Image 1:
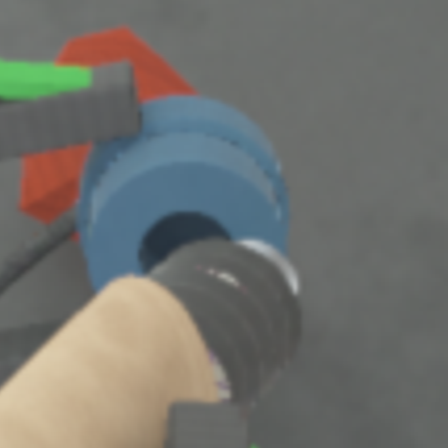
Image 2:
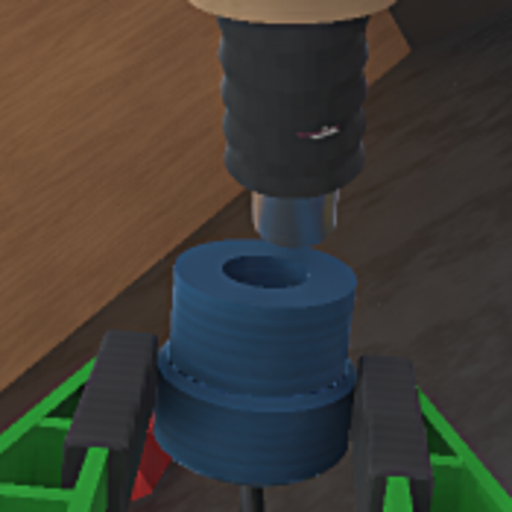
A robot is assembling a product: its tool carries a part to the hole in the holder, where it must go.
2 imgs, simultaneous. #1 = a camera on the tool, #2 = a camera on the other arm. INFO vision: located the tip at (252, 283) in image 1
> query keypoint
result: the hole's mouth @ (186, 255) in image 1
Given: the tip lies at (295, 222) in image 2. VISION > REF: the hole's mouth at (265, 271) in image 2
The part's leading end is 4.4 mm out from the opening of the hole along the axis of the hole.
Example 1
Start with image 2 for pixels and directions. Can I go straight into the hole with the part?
No. Tilt the part's tail end 5° right and 21° away from the camera, pivoting on its tip. Move the part 0.003 m left and 0.007 m toward the camera. Then guide it straight in.

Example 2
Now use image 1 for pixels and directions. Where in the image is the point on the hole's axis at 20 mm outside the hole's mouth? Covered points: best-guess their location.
(192, 321)

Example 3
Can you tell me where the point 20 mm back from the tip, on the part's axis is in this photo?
(195, 345)

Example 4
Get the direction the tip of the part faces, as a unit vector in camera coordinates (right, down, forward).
[0.41, -0.32, 0.85]

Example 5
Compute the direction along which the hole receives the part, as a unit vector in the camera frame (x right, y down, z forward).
[0.05, -0.37, 0.93]

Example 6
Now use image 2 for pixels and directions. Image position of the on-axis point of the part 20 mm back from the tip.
(293, 92)

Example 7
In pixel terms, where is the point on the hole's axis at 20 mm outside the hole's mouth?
(280, 116)

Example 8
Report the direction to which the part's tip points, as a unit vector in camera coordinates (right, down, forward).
[0.04, 0.76, 0.65]

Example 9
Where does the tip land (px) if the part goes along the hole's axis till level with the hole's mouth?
(291, 254)

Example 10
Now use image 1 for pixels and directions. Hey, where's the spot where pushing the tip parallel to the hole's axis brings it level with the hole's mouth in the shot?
(250, 270)

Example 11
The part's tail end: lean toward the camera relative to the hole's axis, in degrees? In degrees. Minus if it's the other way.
+5
